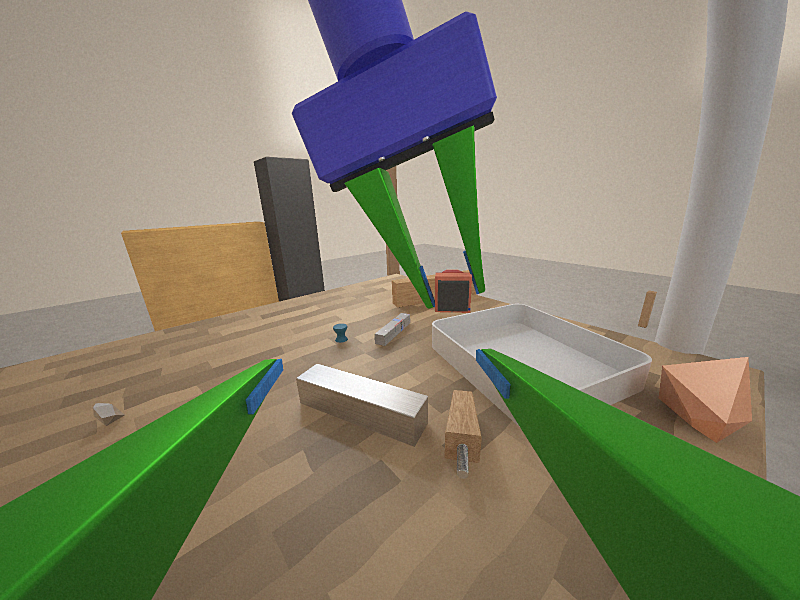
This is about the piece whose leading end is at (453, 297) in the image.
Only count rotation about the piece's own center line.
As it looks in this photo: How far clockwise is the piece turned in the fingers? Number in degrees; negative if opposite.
+19
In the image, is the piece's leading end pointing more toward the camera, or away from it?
toward
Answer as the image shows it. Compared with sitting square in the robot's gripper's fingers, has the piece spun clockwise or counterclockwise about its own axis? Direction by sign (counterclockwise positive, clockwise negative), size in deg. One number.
-19
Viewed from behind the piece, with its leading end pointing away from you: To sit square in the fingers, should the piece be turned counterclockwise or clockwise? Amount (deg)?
clockwise, 19°
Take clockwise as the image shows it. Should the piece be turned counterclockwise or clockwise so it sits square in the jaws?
counterclockwise
